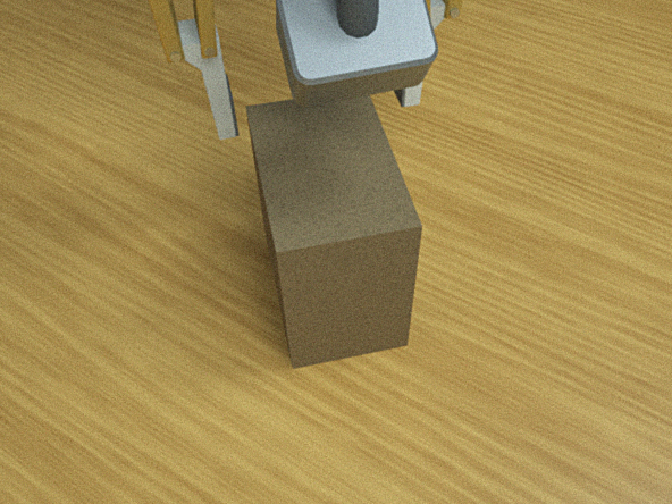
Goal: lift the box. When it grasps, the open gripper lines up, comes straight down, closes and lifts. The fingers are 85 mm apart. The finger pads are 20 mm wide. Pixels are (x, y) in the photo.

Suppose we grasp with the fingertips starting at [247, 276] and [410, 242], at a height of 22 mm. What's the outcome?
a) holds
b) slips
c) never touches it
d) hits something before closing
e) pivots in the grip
a
